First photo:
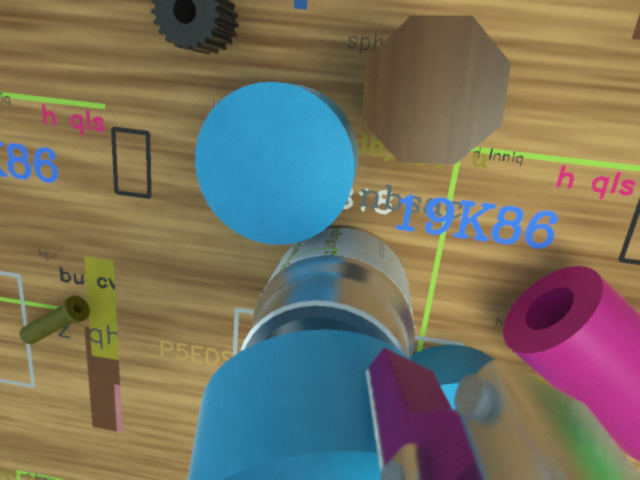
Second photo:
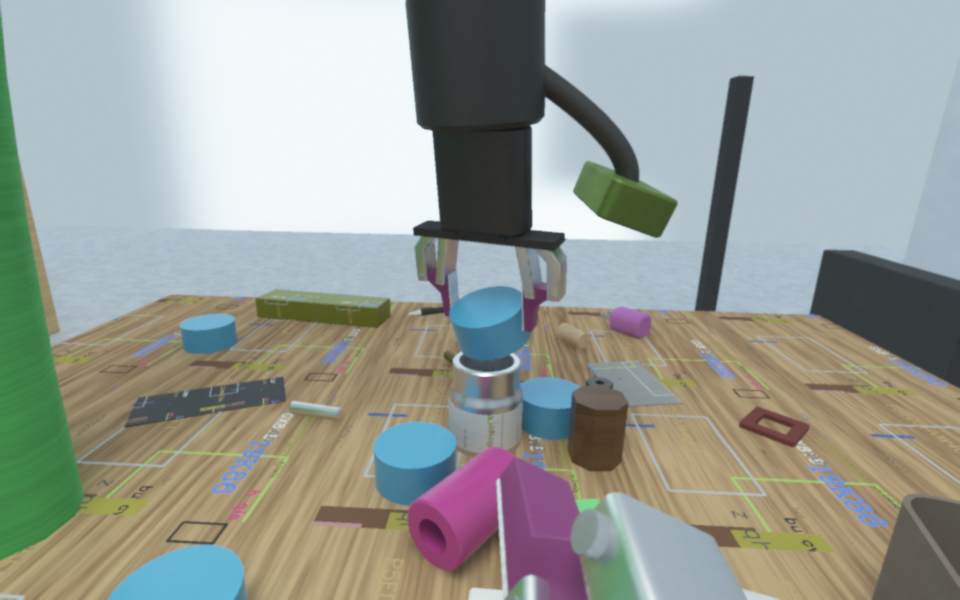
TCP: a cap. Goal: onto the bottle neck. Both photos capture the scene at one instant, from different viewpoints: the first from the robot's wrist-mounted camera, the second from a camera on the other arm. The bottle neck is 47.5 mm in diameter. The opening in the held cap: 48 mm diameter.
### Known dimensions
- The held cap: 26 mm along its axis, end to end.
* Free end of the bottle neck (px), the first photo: x=322, y=382
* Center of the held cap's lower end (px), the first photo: x=315, y=409
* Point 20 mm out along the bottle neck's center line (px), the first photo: x=311, y=436
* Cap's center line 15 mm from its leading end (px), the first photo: x=320, y=474
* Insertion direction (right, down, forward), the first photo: [0.13, -0.31, 0.94]
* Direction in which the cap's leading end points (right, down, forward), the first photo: [-0.08, -0.55, 0.83]
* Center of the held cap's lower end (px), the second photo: x=494, y=337
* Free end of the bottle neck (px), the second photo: x=486, y=360
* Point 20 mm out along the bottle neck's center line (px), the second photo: x=487, y=333
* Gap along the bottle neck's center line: 17.2 mm
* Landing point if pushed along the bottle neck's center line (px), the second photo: x=494, y=360
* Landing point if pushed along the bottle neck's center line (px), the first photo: x=324, y=366

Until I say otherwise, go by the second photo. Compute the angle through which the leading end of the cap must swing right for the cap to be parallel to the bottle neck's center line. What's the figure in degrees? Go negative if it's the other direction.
-14

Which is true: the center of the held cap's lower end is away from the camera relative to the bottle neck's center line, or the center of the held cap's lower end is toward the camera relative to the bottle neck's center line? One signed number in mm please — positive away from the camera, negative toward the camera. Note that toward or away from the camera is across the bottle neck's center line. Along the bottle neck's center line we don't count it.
-0.1

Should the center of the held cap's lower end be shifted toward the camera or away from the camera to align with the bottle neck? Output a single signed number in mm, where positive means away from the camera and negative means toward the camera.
0.1

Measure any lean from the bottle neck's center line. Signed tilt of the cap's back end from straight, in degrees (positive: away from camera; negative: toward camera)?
-13°

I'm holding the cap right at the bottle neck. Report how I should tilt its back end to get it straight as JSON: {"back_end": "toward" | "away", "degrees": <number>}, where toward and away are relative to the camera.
{"back_end": "away", "degrees": 13}
